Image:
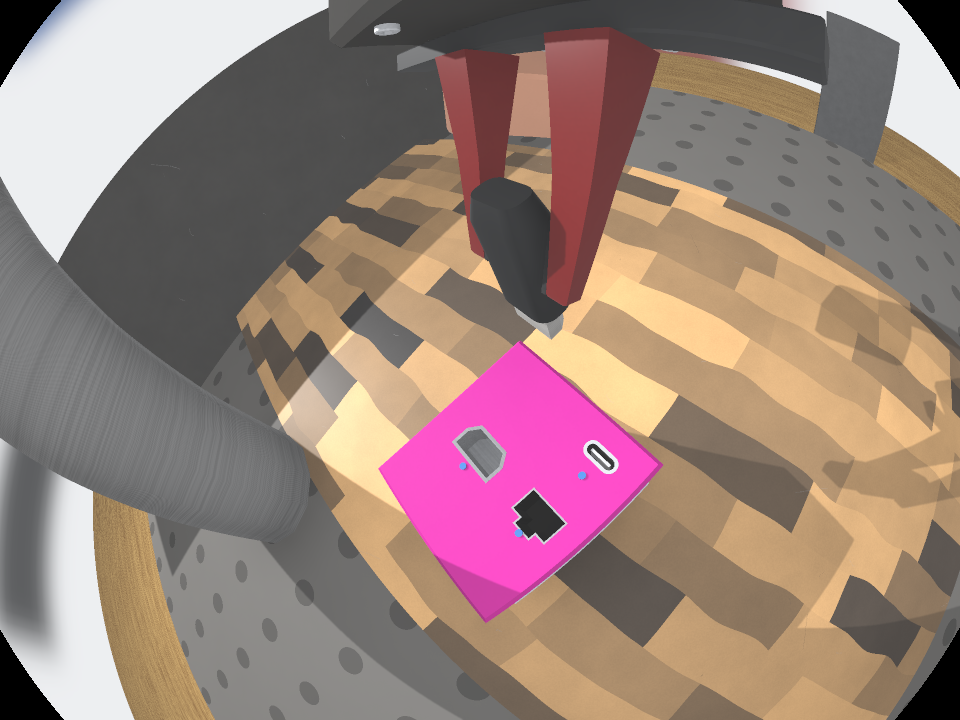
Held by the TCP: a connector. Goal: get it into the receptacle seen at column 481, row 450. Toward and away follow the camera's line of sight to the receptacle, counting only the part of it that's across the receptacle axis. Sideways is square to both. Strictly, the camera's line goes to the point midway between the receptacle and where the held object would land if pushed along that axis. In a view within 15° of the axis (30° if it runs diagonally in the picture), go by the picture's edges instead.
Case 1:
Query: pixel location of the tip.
(542, 318)
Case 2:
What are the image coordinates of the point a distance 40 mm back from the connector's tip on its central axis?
(503, 199)
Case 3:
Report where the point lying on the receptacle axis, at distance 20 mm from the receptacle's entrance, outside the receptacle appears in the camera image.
(452, 428)
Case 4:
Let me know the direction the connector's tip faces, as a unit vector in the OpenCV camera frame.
[0.32, 0.48, 0.82]
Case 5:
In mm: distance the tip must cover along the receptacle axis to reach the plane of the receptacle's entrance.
10 mm
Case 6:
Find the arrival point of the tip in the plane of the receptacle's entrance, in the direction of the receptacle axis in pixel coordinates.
(548, 338)
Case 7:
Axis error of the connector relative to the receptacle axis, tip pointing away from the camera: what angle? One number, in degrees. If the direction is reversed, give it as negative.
0.0
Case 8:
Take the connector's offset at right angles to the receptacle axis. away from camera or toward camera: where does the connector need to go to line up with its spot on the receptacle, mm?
toward camera, 20 mm
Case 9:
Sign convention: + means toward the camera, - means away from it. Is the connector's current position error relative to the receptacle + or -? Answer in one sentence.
The error is -.
